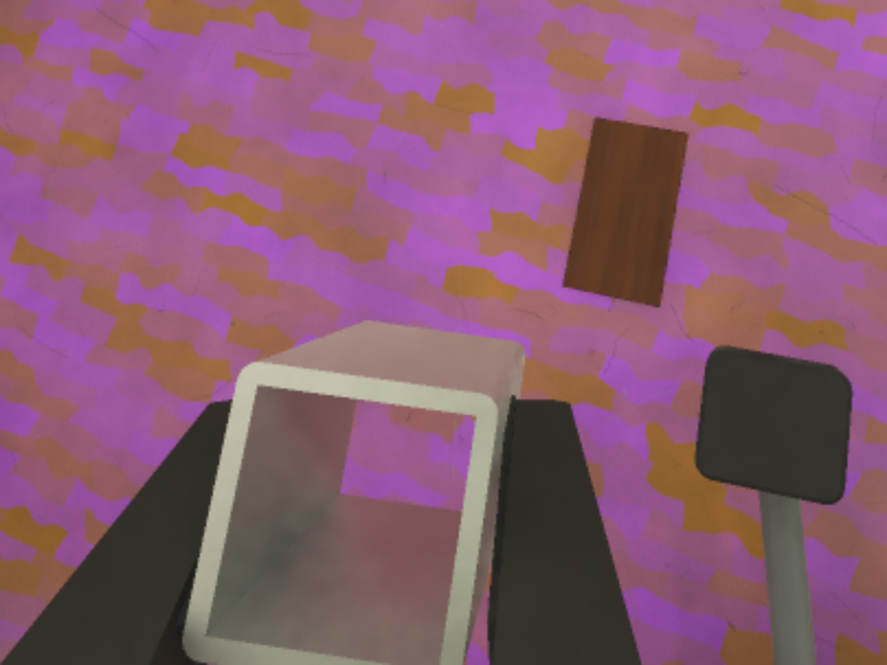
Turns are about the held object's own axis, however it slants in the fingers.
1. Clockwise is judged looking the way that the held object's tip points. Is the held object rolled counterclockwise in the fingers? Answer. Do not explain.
No
